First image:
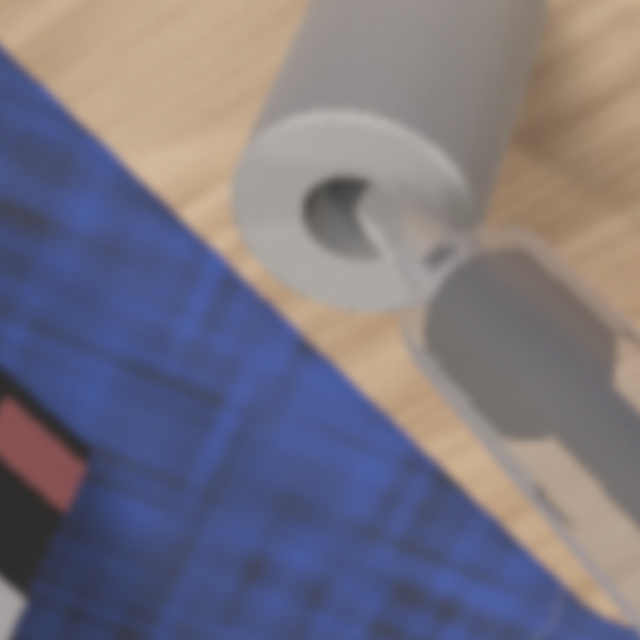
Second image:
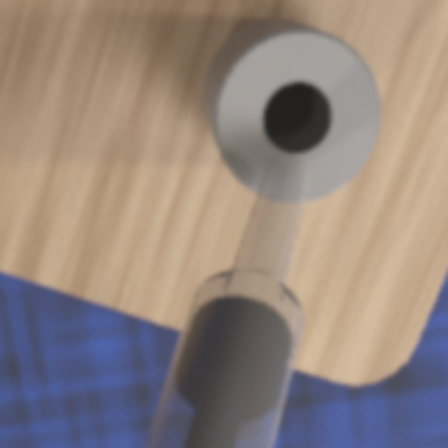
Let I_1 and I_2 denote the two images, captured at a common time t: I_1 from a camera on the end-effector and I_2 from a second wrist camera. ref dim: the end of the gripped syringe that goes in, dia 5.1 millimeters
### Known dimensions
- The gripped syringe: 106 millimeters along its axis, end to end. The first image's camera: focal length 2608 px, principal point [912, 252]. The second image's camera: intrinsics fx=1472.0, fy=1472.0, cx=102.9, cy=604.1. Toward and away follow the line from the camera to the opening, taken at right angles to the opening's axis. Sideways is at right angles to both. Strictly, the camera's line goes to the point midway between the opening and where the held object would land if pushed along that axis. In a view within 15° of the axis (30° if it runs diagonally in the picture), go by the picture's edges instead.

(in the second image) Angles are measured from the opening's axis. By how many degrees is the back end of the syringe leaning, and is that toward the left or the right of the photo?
13.1°, toward the left.

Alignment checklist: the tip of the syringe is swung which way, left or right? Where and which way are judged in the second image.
right

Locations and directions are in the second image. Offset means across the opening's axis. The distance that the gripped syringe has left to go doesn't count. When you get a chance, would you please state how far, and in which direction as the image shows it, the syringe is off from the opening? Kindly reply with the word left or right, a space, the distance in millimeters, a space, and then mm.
left 0.9 mm

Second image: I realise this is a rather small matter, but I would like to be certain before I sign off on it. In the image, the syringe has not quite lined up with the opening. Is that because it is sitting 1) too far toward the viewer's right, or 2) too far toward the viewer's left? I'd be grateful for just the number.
2

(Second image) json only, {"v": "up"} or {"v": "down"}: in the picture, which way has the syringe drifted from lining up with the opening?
{"v": "down"}

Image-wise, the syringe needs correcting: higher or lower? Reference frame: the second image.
Higher

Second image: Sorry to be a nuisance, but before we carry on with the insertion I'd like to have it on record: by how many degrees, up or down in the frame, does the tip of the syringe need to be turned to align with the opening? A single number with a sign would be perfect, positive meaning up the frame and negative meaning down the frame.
-30.2°

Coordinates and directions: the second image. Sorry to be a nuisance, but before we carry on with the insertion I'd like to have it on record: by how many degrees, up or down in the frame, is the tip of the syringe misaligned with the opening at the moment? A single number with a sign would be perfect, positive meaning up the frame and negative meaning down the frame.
+30.2°

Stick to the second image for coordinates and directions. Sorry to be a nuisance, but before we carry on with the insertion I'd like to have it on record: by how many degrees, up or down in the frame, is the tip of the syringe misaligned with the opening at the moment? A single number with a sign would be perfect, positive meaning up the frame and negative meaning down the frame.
+30.2°
